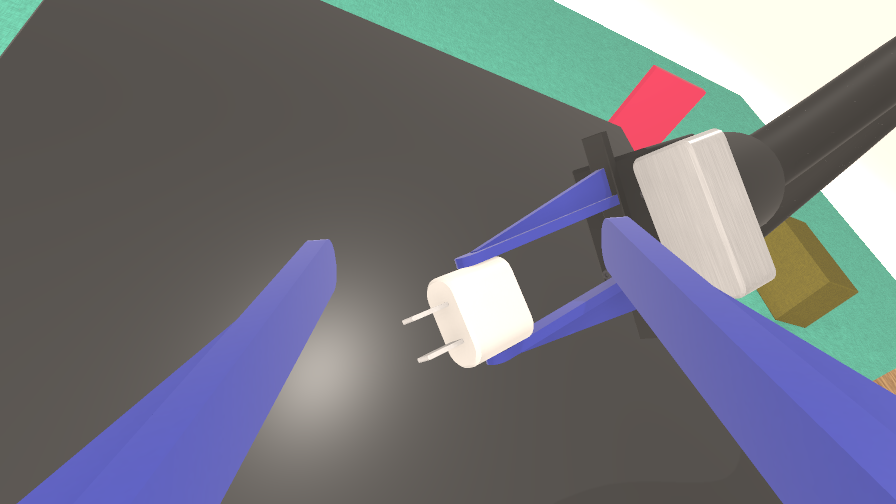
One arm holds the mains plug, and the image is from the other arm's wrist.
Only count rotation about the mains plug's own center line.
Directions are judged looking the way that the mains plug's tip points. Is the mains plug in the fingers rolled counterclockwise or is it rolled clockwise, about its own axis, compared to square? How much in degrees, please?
9° clockwise
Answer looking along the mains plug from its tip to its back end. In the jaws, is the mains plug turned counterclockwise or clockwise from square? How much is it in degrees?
9° counterclockwise
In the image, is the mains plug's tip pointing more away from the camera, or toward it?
Toward
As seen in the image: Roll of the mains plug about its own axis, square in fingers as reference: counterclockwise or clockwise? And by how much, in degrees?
9° counterclockwise
